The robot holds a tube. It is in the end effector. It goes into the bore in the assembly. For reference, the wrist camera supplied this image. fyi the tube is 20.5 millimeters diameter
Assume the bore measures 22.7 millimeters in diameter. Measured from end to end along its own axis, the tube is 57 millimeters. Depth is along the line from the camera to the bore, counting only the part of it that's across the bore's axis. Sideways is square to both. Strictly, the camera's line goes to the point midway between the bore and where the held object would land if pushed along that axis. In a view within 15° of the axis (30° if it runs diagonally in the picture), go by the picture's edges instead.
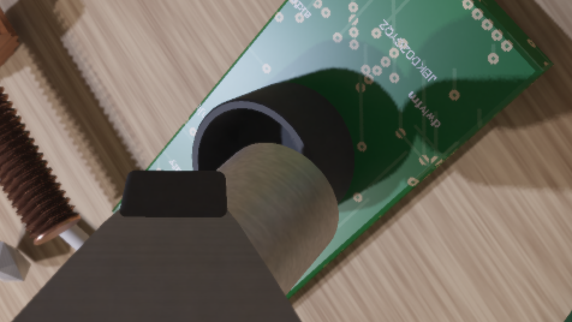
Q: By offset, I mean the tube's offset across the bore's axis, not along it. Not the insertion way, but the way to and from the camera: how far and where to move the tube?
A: 9.8 mm farther from the camera

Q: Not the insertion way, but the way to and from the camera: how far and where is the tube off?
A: 9.8 mm too close to the camera

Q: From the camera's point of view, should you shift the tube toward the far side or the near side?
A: The far side

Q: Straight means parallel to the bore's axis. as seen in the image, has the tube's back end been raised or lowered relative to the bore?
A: it's been lowered.

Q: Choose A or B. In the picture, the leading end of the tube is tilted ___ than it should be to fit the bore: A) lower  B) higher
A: B

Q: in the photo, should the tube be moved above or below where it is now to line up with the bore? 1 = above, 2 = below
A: 1

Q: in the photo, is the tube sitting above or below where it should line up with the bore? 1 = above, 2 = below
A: 2

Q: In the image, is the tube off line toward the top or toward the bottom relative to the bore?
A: Toward the bottom
